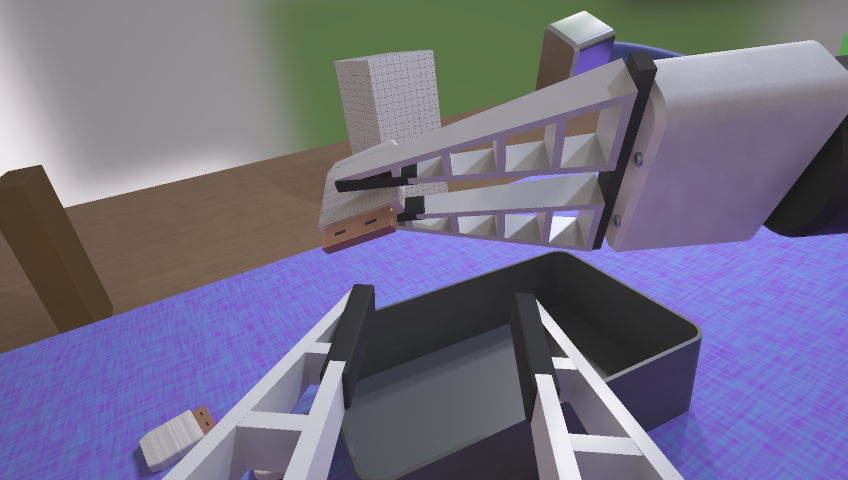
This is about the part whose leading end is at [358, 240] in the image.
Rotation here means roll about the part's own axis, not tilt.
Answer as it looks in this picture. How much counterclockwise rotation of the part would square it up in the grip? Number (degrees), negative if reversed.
-20
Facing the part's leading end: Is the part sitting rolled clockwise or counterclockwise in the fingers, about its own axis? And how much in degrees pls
counterclockwise, 20 degrees
